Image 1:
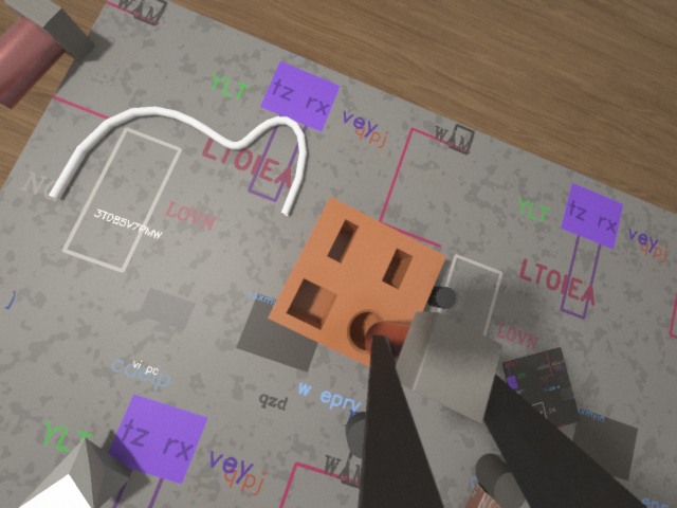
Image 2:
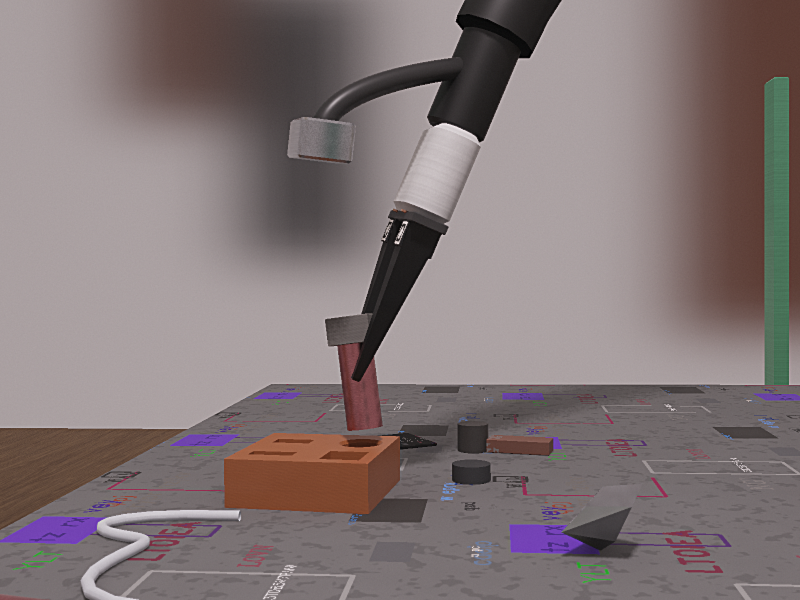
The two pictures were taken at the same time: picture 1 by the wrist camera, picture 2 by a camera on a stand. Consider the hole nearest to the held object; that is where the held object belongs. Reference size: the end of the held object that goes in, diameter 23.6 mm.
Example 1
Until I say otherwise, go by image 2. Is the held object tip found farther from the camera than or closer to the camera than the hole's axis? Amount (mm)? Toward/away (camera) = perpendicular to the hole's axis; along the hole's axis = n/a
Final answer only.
8 mm farther
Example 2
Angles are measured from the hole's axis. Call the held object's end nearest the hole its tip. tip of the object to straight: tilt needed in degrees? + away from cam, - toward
+5°
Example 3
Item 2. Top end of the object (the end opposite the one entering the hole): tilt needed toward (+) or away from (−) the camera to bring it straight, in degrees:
5°
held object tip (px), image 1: (382, 341)
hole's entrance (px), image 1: (368, 331)
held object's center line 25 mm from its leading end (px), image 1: (400, 346)
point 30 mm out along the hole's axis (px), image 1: (381, 341)
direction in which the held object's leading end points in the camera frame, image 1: [-0.22, 0.19, 0.96]
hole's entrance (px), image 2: (360, 443)
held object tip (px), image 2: (365, 428)
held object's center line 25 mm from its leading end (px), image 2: (360, 390)
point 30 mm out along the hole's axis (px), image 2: (360, 397)
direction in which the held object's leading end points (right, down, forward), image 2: [0.12, 0.99, -0.06]
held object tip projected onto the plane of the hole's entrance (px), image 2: (365, 440)
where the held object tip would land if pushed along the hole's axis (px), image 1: (379, 338)
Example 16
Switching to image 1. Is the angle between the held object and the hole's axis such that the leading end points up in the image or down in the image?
down
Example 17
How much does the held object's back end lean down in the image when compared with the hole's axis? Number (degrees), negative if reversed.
-5
